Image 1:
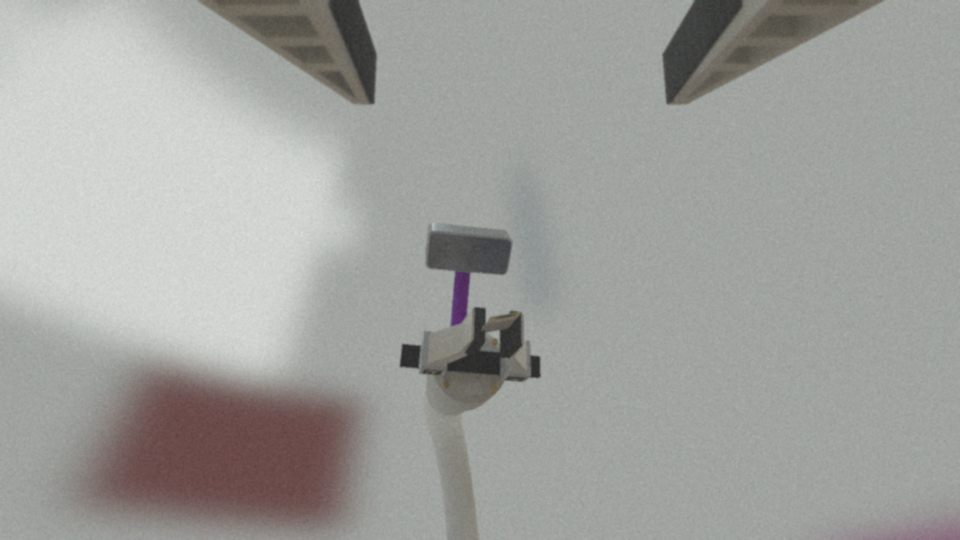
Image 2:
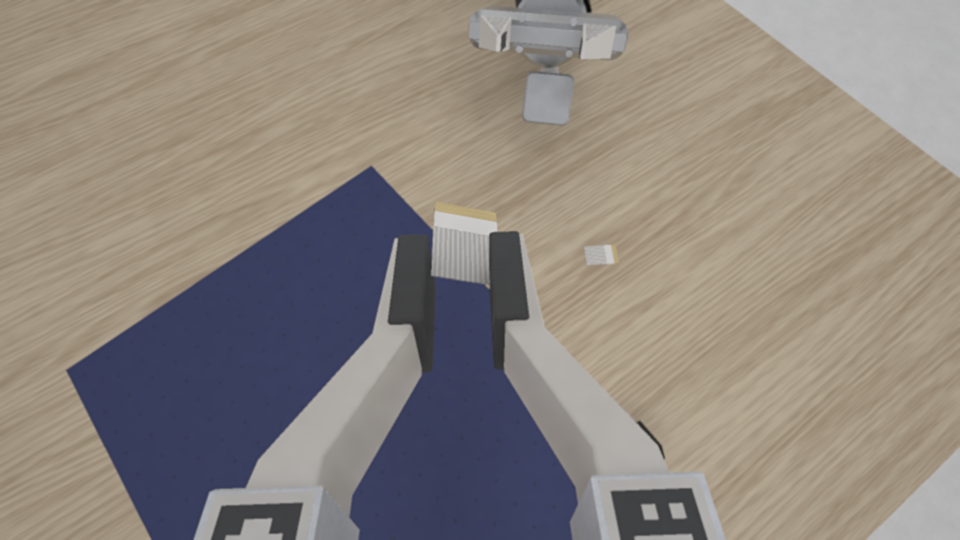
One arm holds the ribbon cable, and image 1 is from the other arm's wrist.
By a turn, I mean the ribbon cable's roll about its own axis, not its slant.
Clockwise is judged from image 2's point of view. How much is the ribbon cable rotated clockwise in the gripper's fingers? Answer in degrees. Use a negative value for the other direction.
+16.5
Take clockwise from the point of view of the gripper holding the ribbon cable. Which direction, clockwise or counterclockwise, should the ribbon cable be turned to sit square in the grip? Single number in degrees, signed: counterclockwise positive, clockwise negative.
+16.5
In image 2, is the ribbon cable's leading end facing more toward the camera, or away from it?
Away
